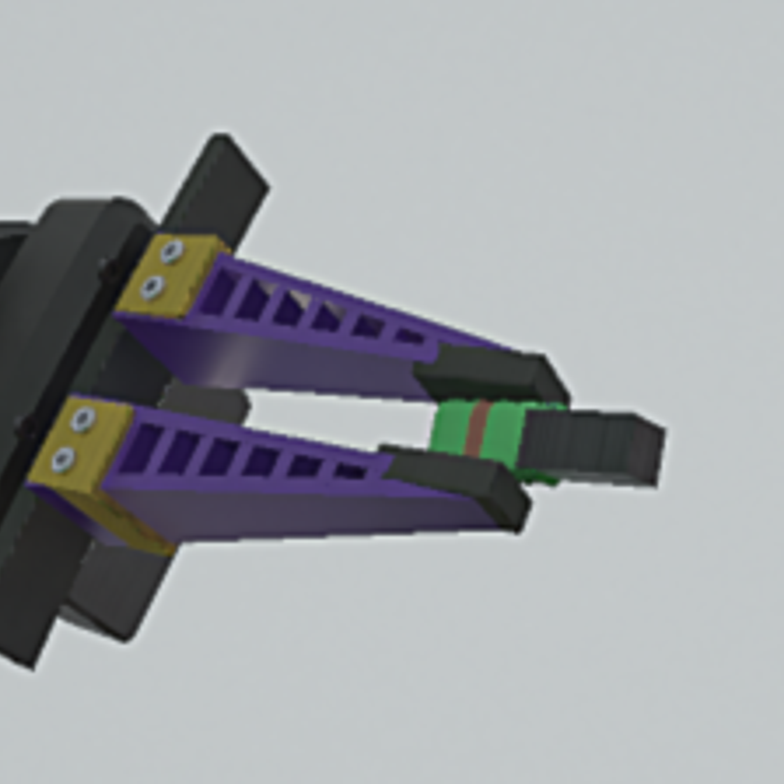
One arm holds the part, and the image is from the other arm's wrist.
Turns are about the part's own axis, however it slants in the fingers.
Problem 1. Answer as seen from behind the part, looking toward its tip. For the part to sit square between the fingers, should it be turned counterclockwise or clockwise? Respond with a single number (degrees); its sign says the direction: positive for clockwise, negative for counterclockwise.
-16

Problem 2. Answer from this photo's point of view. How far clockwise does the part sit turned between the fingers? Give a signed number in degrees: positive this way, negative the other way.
-16

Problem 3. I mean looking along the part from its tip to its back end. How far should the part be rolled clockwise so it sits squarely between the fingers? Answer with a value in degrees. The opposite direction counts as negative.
16
